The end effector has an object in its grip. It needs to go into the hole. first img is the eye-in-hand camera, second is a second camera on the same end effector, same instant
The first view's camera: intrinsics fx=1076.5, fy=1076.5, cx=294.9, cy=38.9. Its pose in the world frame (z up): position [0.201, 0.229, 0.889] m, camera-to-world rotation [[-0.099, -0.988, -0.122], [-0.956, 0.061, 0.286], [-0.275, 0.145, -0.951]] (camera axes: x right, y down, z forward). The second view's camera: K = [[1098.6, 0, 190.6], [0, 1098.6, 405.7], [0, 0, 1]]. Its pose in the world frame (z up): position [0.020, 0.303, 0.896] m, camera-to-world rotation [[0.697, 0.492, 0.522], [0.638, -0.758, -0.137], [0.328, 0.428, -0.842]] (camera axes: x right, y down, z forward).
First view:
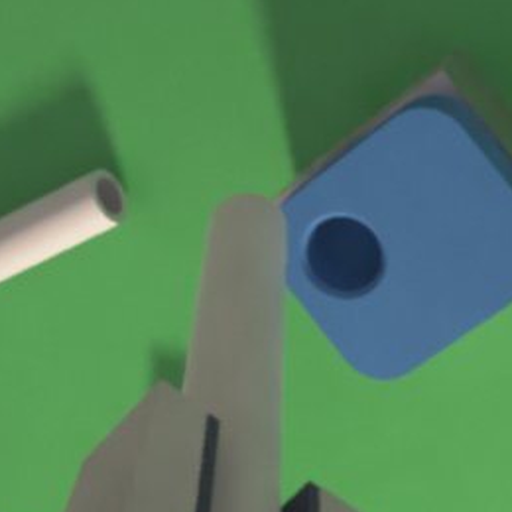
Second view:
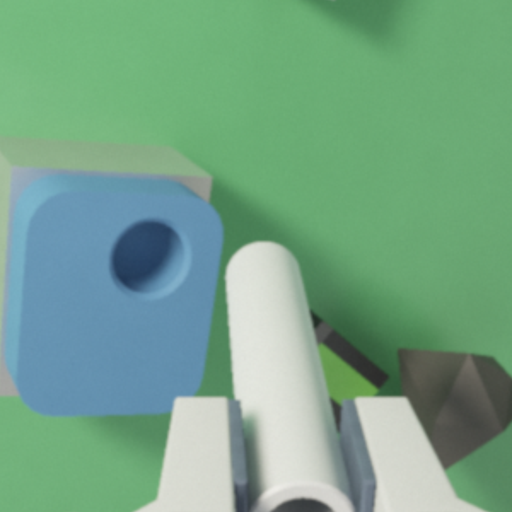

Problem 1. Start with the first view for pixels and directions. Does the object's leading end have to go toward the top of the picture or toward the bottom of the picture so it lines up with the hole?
Down

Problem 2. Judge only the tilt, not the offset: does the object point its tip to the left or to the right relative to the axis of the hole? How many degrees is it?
Left, 15.4°

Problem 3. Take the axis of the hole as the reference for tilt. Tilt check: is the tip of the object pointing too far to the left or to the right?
left

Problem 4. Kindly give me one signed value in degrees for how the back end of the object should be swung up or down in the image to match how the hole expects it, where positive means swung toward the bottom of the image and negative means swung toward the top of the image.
-11.2°
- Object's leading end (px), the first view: (247, 227)
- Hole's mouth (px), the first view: (342, 255)
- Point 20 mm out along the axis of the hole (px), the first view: (318, 290)
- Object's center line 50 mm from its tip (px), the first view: (232, 391)
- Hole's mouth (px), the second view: (150, 259)
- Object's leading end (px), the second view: (263, 276)
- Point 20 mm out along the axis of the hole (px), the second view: (179, 290)
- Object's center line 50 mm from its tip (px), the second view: (279, 386)
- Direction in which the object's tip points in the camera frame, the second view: [0.00, -0.48, 0.88]
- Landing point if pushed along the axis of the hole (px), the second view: (228, 246)
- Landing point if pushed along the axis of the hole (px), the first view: (278, 198)

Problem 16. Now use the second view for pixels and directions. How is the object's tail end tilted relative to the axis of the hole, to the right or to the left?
Left
